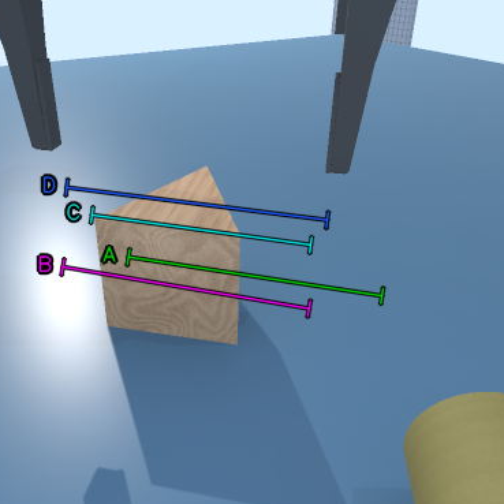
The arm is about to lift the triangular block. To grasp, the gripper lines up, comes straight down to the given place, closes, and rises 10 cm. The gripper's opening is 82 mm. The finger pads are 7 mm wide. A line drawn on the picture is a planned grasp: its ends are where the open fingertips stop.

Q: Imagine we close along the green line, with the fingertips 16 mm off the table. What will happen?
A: It's held firmly, and lifts cleanly.
